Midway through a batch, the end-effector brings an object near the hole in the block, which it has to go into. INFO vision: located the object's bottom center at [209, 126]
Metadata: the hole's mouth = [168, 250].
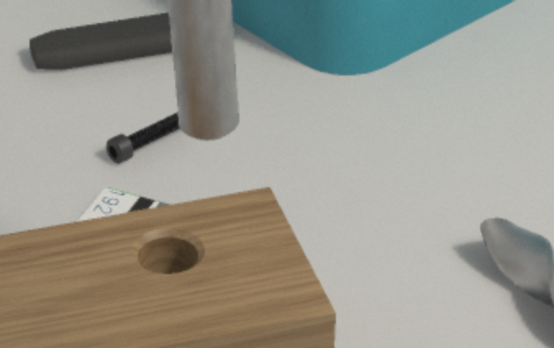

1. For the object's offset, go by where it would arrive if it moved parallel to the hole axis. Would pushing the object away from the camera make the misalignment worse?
Yes
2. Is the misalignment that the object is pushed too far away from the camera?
Yes
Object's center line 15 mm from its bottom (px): [204, 62]
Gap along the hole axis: 18 mm
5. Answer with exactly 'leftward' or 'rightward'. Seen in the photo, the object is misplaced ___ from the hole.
rightward
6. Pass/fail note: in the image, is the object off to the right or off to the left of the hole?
Off to the right
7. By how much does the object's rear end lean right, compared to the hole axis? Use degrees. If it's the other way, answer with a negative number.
-3.6
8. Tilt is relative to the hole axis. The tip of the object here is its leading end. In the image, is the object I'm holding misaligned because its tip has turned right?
Yes
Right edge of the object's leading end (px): [233, 124]
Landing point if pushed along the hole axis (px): [209, 201]
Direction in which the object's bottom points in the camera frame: [0.09, 0.70, 0.71]
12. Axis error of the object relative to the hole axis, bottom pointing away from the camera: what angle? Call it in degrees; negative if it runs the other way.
1.2
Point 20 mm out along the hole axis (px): [166, 167]
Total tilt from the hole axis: 3.8°
